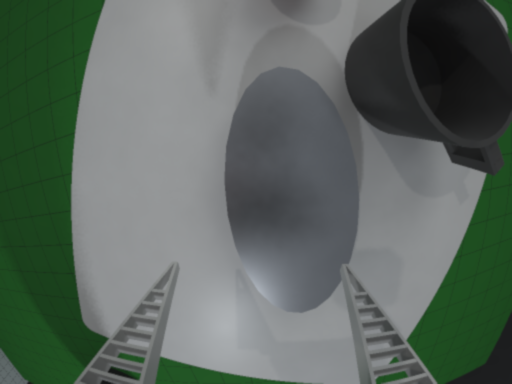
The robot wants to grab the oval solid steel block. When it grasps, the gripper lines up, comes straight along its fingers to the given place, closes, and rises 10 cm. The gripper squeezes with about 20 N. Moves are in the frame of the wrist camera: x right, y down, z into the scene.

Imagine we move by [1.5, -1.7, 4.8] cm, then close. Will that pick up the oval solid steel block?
No.

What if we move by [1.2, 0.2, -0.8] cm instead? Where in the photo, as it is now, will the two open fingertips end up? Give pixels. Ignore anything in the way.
[199, 275] and [369, 274]

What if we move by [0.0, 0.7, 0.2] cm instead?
[180, 276] and [338, 278]

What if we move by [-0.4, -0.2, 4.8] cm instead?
[192, 242] and [313, 244]

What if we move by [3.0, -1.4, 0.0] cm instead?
[238, 238] and [395, 236]

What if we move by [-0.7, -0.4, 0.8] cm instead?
[170, 253] and [324, 256]

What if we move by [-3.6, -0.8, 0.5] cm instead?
[120, 244] and [269, 251]

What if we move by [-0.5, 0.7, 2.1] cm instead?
[181, 267] and [321, 269]
